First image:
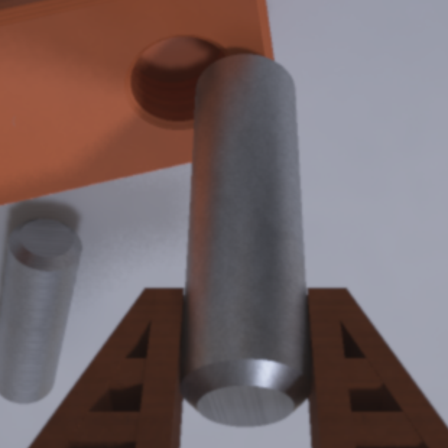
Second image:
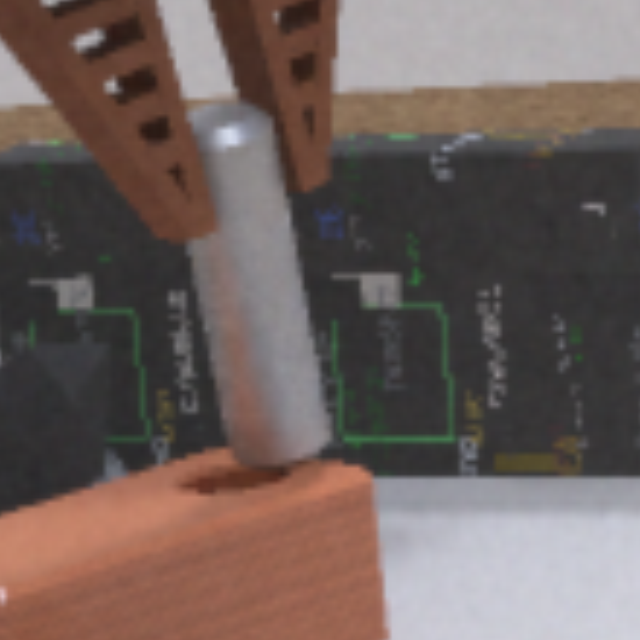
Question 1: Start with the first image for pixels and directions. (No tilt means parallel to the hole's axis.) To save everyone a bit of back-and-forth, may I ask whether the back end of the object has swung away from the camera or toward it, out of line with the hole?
Away
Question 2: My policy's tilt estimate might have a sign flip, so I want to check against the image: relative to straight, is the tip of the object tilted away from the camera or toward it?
The tip is tilted toward the camera.
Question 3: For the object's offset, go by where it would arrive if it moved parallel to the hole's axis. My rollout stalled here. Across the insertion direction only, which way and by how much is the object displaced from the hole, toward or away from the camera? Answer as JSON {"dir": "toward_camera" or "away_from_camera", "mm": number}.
{"dir": "away_from_camera", "mm": 2}
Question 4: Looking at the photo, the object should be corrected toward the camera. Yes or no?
Yes
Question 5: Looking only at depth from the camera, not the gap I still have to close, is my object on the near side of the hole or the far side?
It's on the far side.
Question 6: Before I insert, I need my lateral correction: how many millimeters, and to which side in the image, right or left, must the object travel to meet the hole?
9 mm, left
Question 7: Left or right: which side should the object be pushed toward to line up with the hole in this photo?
left
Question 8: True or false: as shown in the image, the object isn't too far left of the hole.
True
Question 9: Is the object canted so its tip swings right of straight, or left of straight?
Right
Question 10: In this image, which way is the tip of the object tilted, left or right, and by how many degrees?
Right, 11 degrees
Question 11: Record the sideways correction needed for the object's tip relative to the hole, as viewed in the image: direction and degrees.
Left, 11°
